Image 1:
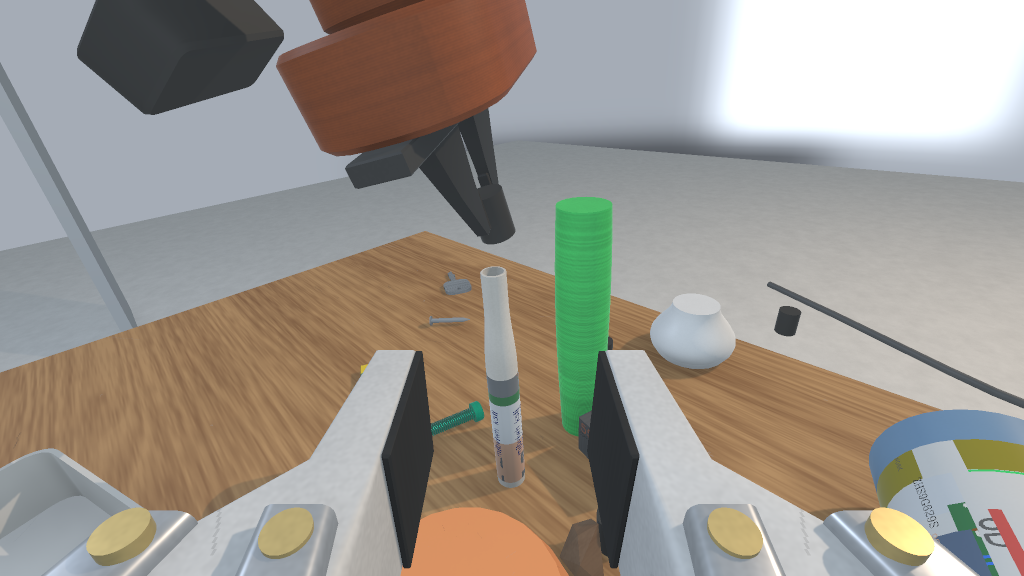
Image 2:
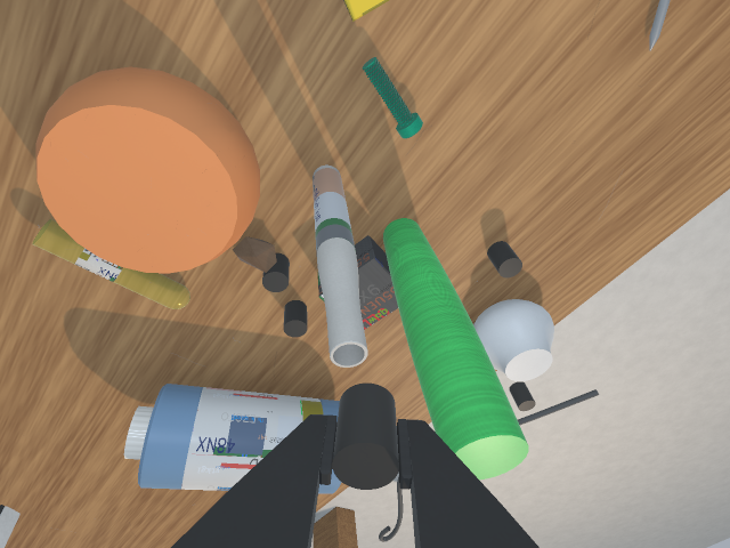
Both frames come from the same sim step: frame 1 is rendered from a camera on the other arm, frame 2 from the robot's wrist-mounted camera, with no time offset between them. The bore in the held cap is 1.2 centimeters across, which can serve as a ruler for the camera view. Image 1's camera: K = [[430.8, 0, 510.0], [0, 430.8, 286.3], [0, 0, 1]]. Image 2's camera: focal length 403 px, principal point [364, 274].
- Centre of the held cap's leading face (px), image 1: [498, 235]
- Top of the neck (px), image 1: [493, 271]
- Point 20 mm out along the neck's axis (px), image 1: [489, 225]
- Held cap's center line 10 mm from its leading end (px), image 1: [491, 213]
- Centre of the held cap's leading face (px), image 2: [367, 404]
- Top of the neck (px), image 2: [348, 355]
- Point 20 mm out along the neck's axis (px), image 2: [356, 416]
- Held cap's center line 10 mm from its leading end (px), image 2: [366, 434]
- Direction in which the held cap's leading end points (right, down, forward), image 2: [0.02, -0.42, 0.91]
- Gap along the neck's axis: 14.7 mm
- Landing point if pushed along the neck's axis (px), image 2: [360, 361]
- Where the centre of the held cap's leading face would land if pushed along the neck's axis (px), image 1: [501, 268]

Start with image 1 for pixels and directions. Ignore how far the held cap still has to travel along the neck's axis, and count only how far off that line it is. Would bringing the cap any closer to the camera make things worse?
No

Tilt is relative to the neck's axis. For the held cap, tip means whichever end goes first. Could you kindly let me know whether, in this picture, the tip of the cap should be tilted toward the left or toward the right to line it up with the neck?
The tip should be tilted toward the left.

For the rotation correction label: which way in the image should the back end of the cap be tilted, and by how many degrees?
Right, 13°

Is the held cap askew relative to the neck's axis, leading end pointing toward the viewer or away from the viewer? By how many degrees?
6 degrees away

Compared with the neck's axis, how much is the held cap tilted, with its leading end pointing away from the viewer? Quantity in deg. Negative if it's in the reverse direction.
6

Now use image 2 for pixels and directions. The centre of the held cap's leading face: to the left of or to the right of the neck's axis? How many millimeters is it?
3.1 mm right

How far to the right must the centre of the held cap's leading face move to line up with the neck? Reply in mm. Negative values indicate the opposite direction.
-3.1
